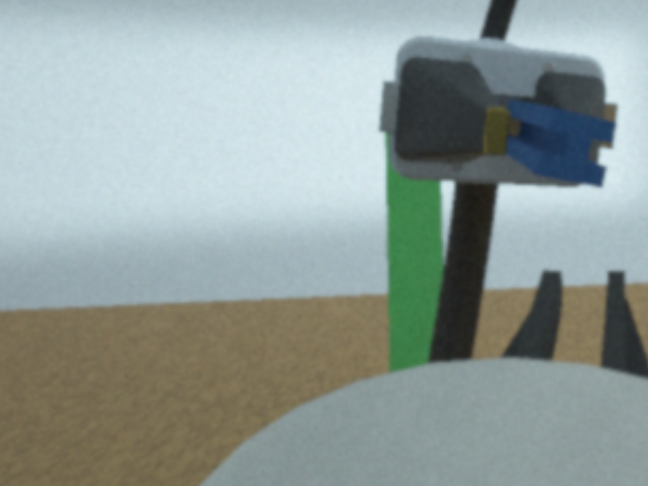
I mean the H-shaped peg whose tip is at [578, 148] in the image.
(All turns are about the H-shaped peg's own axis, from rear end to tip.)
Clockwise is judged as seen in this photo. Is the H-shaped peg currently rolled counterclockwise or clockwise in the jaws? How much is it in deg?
7.6° clockwise

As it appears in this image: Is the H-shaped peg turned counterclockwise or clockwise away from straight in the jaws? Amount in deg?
7.6° clockwise

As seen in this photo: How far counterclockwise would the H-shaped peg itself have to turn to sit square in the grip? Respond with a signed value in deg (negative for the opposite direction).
7.6

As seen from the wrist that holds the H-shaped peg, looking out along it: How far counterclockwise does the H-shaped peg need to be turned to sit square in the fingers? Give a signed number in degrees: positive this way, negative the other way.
-7.6
